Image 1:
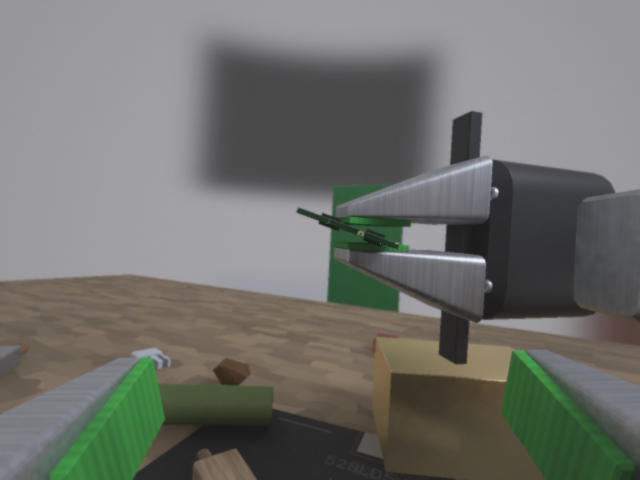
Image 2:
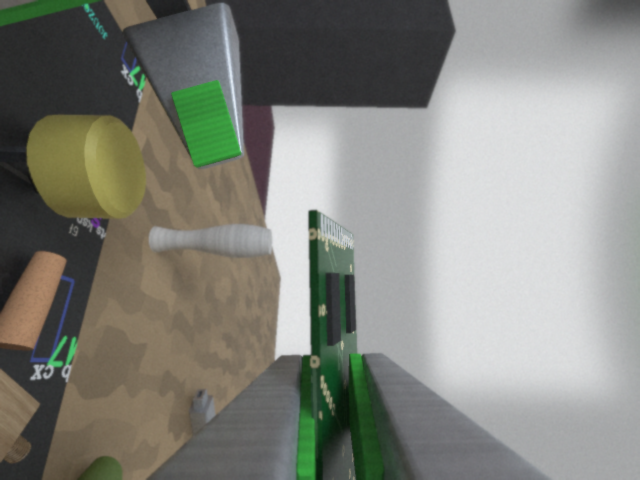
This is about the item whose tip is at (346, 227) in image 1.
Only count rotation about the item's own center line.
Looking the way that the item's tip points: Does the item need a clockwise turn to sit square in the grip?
yes

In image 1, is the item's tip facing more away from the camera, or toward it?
toward

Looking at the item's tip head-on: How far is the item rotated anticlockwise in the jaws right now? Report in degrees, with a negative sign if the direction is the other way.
-17
